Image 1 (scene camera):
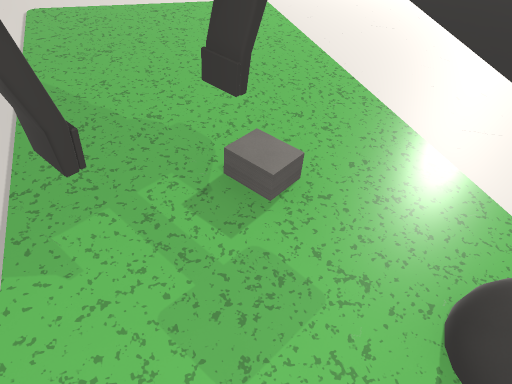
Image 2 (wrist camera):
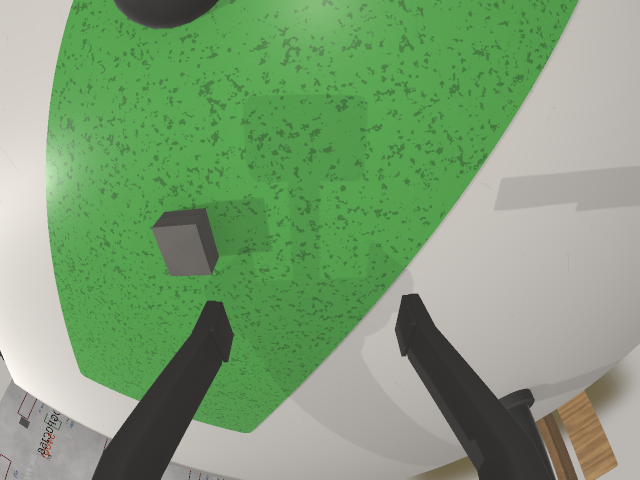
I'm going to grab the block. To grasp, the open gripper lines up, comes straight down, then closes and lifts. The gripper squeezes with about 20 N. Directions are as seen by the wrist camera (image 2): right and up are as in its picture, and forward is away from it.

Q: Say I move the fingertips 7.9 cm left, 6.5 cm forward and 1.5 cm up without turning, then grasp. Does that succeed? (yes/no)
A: yes

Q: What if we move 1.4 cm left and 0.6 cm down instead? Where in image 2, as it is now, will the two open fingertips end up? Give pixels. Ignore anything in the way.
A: (198, 331) and (364, 329)

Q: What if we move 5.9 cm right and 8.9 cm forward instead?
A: (351, 286) and (444, 280)

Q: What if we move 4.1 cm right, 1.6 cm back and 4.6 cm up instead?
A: (331, 199) and (507, 198)

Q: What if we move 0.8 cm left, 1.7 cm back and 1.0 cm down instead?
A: (197, 355) and (387, 353)

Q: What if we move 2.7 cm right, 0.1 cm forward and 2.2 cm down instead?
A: (296, 369) and (452, 355)

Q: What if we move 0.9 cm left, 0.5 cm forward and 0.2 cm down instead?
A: (213, 319) and (375, 315)

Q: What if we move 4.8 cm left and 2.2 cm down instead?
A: (138, 355) and (280, 364)
